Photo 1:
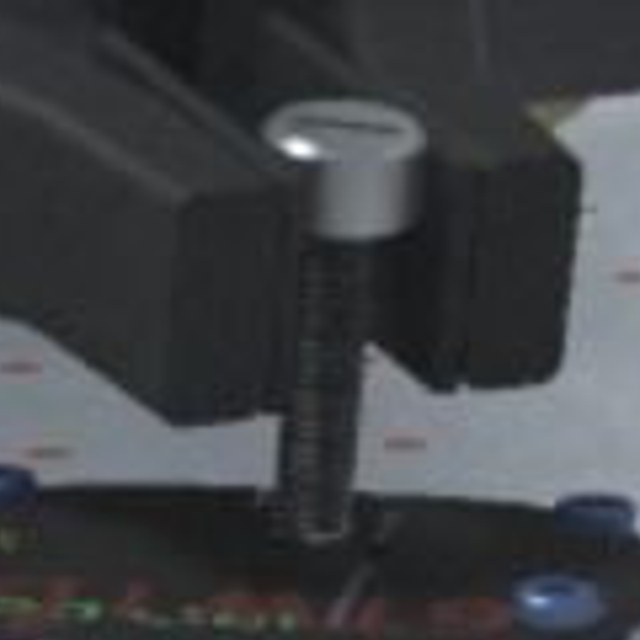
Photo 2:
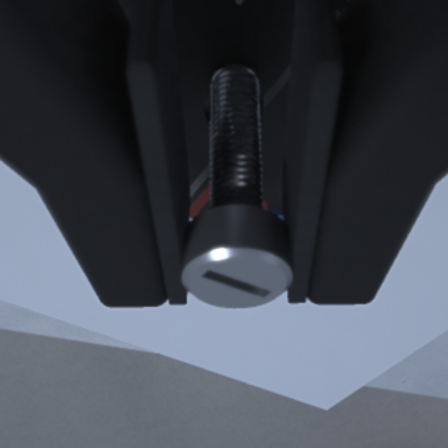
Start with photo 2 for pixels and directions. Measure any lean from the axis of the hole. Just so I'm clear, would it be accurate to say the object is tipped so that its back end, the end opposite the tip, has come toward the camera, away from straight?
No
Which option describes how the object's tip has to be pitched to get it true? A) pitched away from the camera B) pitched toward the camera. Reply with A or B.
A
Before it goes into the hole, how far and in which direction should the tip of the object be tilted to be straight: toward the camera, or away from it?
8.2° away from the camera
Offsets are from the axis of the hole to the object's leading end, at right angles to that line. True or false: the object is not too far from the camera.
True
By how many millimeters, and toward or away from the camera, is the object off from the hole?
3.7 mm toward the camera.
